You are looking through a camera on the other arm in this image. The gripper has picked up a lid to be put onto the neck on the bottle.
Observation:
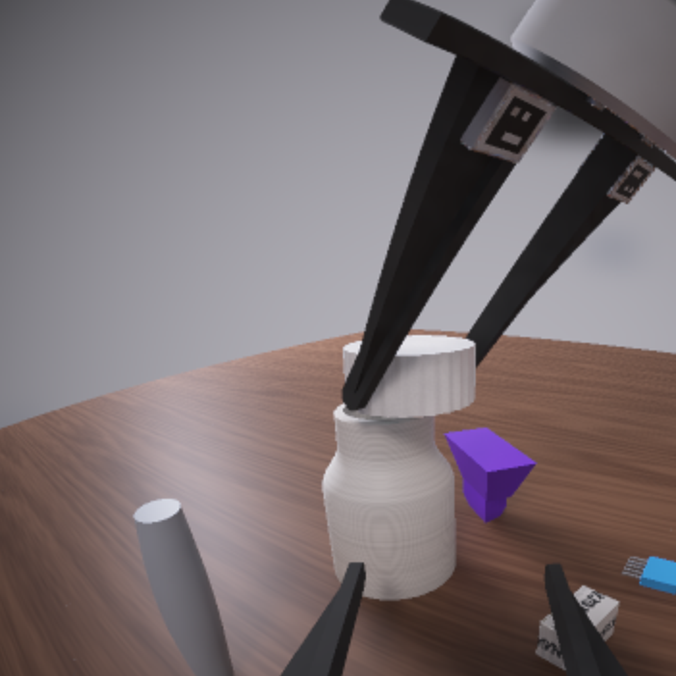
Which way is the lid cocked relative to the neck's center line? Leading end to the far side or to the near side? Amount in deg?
0°
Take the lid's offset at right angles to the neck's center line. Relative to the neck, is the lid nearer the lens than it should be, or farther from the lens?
Nearer
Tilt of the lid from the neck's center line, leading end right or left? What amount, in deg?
0°
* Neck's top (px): [383, 407]
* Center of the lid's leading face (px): [410, 398]
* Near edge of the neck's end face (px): [383, 421]
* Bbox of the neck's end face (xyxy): [335, 395, 431, 422]
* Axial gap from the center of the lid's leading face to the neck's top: 6.4 mm
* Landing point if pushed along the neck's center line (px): [411, 414]
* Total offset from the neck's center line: 16.3 mm
